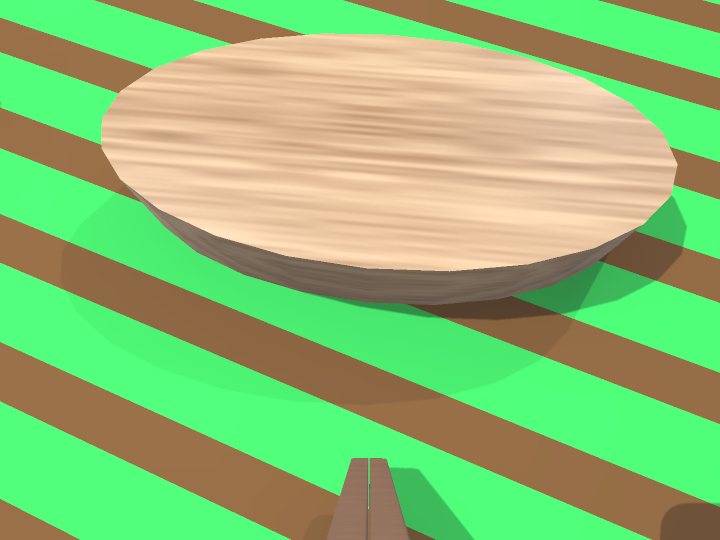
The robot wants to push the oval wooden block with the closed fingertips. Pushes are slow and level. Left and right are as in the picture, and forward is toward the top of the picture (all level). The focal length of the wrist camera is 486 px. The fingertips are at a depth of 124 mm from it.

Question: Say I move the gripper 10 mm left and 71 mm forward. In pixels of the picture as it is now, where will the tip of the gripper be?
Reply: [334, 217]

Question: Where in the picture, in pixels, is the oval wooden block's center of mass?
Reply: [379, 170]

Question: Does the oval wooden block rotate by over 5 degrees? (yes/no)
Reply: yes
